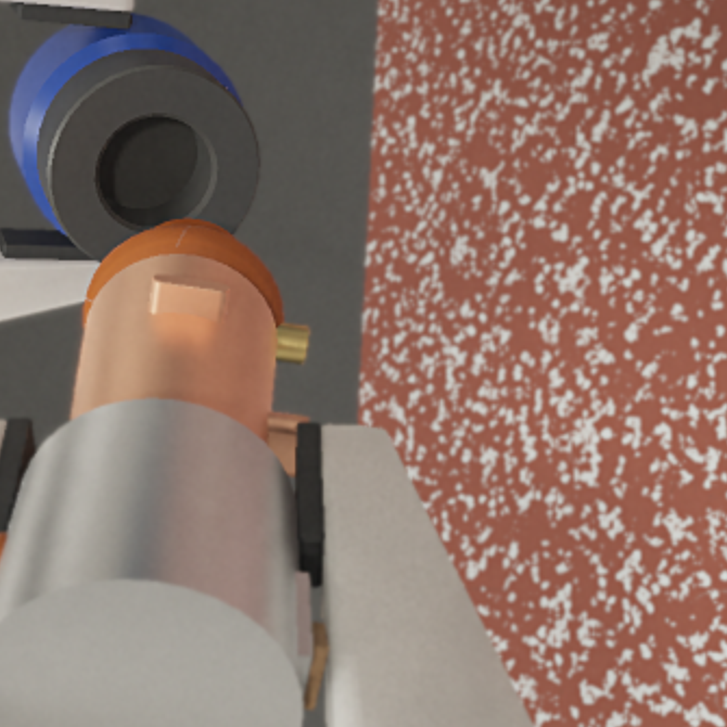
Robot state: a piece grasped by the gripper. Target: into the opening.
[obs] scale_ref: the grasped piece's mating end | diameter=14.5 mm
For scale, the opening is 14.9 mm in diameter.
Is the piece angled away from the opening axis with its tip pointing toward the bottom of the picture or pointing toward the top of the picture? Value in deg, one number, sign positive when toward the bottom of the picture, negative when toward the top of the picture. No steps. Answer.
-1
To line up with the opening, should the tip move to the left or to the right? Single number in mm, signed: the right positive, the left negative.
+0.6
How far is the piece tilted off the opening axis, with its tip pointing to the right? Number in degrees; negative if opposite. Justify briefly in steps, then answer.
Tip at [190, 272]
50 mm back along its center line: [158, 519]
If it were straight, that would be at [339, 496]
The difference has a component of 176.1 px to the left
At about 11.21 px/mm, that's 176.1 / 11.21 = 15.7 mm
Its back end leans asin(15.7 / 50) = 18° that way, so its tip points to the right
Answer: +18
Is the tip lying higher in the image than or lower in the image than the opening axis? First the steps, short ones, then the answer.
Tip at [190, 272], opening at [157, 174]
Gap along the axis ≈ 17.7 mm
Pushed straight in, it lands at [155, 219]
Its miss has a component of 44.1 px toward the bottom of the picture
Scale that way ≈ 7.27 px/mm
Offset = 44.1 / 7.27 = 6.1 mm
Answer: lower
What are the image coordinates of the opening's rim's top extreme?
[153, 118]
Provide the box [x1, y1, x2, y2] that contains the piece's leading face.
[132, 218, 247, 323]
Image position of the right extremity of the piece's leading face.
[247, 272]
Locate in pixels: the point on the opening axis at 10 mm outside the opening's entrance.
[176, 201]
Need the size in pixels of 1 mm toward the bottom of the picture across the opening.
7.4
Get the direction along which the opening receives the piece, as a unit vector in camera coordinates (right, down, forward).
[-0.33, -0.47, 0.81]
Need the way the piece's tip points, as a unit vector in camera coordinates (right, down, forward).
[-0.02, -0.51, 0.86]
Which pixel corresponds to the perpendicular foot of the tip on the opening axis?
[193, 224]
